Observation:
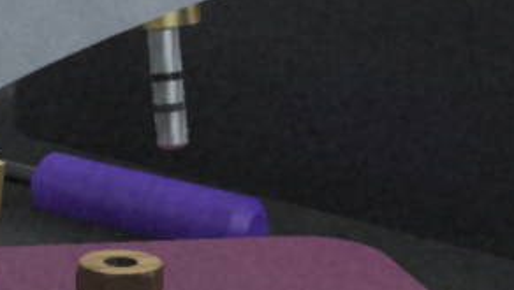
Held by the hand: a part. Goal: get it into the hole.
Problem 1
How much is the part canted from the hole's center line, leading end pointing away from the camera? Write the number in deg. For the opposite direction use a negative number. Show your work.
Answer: Leading end at (173, 147)
10 mm back along its center line: (165, 59)
If it were straight, that would be at (176, 61)
The difference has a component of 1.9 px away from the camera
At about 1.74 px/mm, that's 1.9 / 1.74 = 1.1 mm
Its tail end leans asin(1.1 / 10) = 6° that way, so its leading end points toward the camera
Answer: -6
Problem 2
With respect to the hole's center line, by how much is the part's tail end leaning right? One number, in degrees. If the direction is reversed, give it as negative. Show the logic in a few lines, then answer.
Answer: Leading end at (173, 147)
10 mm back along its center line: (165, 59)
If it were straight, that would be at (176, 61)
The difference has a component of 11.3 px left
At about 8.88 px/mm, that's 11.3 / 8.88 = 1.3 mm
Its tail end leans asin(1.3 / 10) = 7° that way, so its leading end points right
Answer: -7
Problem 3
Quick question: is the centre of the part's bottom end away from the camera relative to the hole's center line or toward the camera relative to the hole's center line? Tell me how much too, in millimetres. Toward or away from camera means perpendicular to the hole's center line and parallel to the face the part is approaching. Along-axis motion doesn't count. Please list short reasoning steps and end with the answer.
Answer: Leading end at (173, 147), hole at (120, 262)
Gap along the axis ≈ 11.6 mm
Pushed straight in, it lands at (169, 246)
Its miss has a component of 17.6 px away from the camera
Scale that way ≈ 2.57 px/mm
Offset = 17.6 / 2.57 = 6.8 mm
Answer: 6.8 mm away
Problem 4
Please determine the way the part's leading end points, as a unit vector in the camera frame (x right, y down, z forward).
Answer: [0.09, 0.99, 0.06]
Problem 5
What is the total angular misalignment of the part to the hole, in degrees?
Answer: 10
